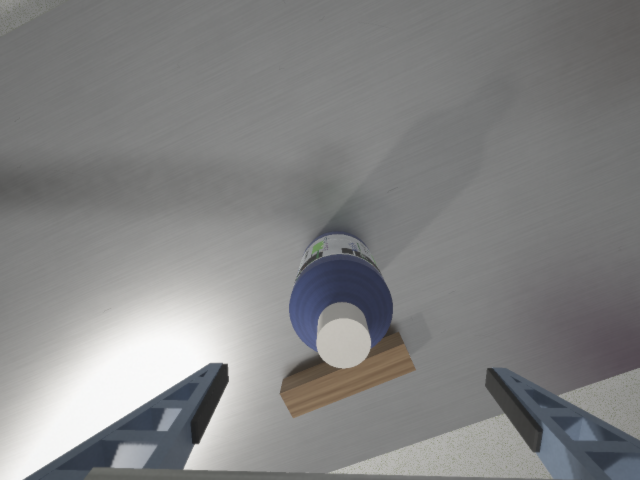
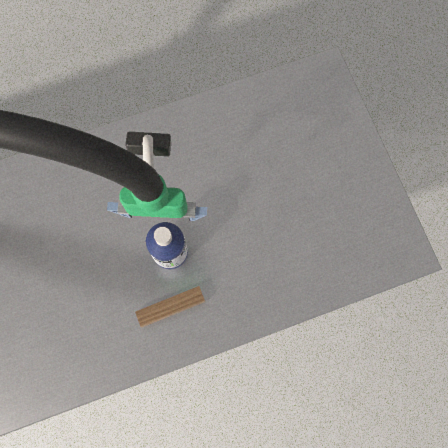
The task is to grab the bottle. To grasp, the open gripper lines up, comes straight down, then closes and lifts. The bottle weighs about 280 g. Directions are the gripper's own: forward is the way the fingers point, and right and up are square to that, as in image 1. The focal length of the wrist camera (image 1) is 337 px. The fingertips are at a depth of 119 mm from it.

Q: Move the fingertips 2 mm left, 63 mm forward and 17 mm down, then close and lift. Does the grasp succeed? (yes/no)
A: yes

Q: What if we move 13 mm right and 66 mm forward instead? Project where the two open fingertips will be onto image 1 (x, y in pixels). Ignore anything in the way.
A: (288, 301) and (454, 303)

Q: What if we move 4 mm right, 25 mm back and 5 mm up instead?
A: (217, 407) and (544, 414)
